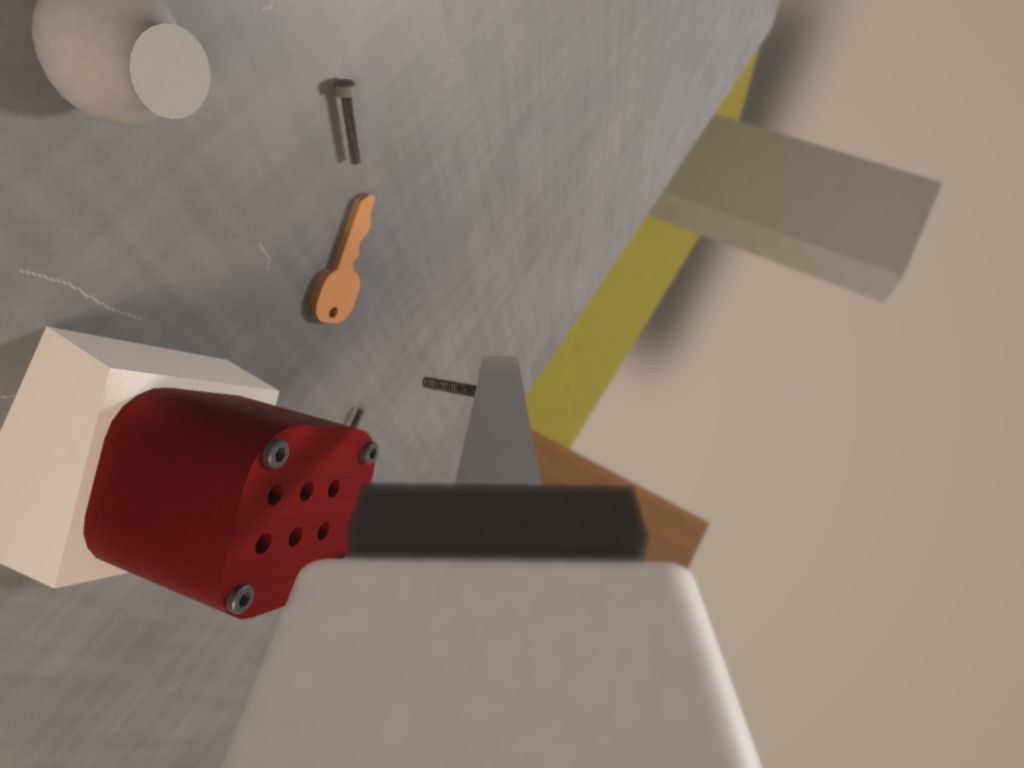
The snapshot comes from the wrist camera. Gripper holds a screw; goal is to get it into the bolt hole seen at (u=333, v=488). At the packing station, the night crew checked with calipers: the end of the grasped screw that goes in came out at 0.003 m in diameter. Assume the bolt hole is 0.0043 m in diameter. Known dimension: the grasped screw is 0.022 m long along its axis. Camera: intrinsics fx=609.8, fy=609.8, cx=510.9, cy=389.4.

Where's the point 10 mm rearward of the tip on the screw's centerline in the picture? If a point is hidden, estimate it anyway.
(461, 388)
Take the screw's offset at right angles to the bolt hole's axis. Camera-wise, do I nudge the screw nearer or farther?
nearer
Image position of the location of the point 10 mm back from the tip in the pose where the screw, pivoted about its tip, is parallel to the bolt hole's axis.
(462, 390)
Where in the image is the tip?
(424, 381)
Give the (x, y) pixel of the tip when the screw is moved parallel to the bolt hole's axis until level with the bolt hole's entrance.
(393, 374)
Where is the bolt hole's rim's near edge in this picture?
(328, 488)
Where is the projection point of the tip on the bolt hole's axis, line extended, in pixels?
(367, 499)
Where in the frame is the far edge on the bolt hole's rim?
(339, 488)
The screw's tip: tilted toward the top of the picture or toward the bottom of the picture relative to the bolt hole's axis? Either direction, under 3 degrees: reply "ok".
ok
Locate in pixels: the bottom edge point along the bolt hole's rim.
(330, 497)
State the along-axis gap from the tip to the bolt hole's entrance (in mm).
8.7
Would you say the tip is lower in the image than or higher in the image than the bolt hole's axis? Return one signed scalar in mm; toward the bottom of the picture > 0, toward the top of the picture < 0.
-29.0
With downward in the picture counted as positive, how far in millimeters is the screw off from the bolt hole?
-29.0 mm
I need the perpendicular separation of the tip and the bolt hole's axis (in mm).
30.8
